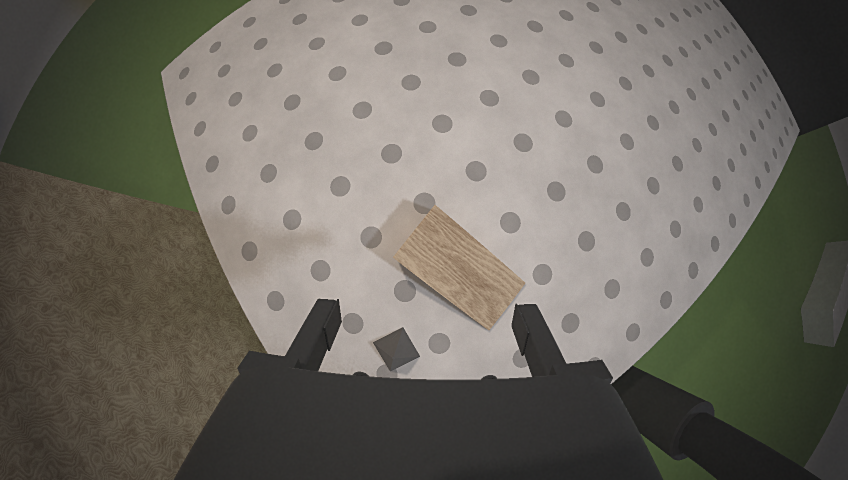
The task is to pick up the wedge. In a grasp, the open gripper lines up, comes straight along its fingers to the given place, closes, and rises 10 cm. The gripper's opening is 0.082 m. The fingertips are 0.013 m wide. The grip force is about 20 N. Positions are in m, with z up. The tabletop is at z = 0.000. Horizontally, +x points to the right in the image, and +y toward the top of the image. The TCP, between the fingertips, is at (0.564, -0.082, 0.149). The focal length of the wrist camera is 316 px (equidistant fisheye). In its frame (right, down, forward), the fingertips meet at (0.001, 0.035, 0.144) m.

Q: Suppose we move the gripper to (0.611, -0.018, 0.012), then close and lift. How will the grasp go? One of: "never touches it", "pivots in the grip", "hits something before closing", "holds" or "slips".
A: hits something before closing

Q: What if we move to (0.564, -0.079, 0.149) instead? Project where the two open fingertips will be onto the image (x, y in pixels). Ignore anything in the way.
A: (340, 303) and (513, 307)

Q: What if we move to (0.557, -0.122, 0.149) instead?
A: (329, 387) and (494, 393)
